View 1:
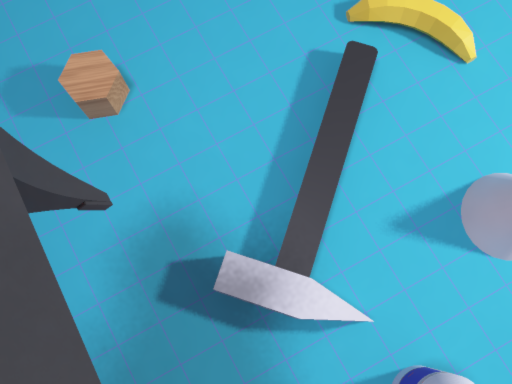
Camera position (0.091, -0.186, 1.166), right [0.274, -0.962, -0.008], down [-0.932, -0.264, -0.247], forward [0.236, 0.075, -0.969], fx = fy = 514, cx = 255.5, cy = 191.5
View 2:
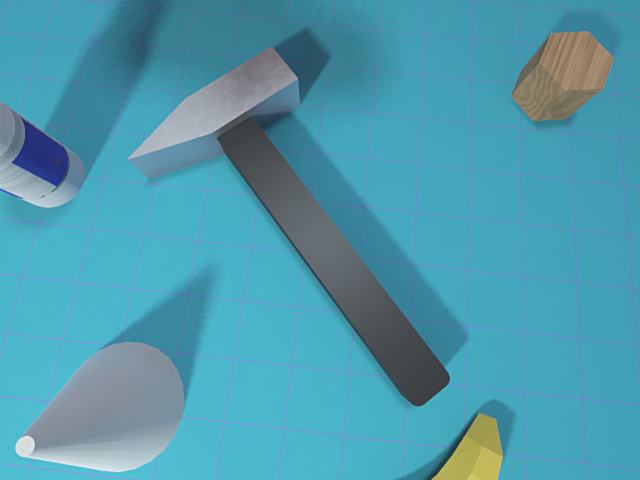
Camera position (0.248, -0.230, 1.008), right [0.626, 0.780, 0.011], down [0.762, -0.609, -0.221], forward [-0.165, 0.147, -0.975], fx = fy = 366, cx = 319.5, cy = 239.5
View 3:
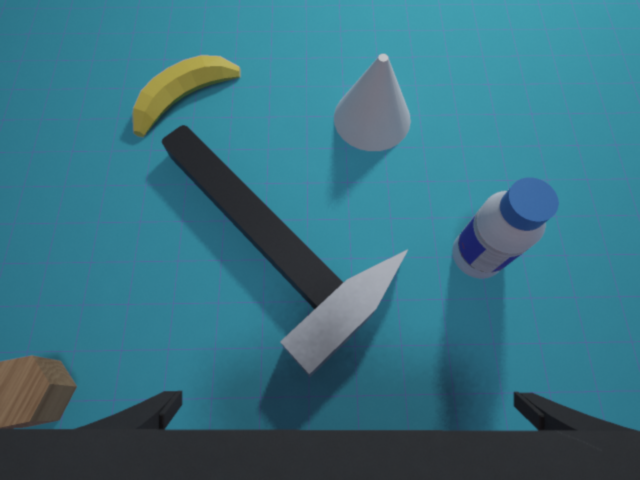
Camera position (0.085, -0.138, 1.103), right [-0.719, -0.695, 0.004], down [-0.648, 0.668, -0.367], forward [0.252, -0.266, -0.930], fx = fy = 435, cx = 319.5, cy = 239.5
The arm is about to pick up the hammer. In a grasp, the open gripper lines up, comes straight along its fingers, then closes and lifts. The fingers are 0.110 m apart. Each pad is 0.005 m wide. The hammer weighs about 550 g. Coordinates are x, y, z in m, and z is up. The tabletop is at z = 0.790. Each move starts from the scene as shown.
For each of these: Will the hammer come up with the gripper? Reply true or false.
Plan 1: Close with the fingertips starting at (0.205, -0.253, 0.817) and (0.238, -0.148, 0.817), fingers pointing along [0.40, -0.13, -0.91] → false
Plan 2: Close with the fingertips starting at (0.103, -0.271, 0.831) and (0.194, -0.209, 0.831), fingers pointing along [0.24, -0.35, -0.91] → false
